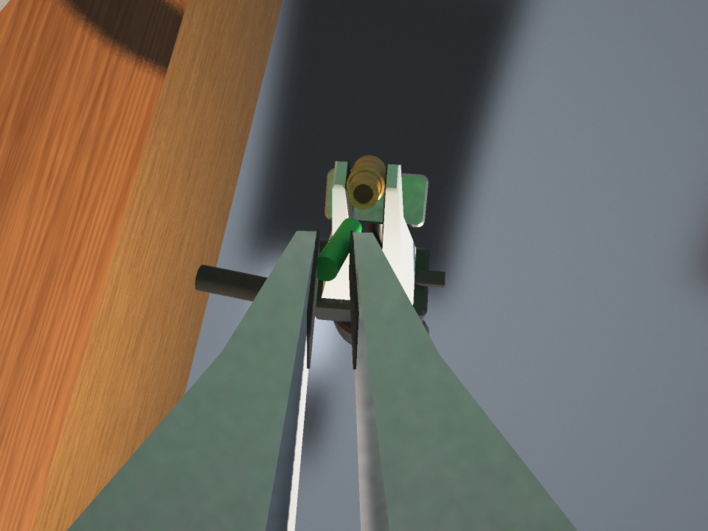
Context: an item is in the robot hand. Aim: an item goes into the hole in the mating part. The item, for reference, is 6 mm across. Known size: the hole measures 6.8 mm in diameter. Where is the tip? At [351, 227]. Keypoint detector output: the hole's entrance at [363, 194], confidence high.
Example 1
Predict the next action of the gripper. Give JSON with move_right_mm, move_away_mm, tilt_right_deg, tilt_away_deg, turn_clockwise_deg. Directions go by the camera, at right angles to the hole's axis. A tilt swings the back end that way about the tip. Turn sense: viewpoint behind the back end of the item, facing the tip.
{"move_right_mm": 0.6, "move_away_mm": -1.4, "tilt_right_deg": 6, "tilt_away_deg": -1, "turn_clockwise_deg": 0}
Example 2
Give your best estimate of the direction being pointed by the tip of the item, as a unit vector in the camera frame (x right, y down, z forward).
[0.19, -0.39, 0.90]
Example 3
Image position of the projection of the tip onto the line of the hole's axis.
[354, 224]
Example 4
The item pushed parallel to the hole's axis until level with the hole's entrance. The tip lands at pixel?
[360, 197]
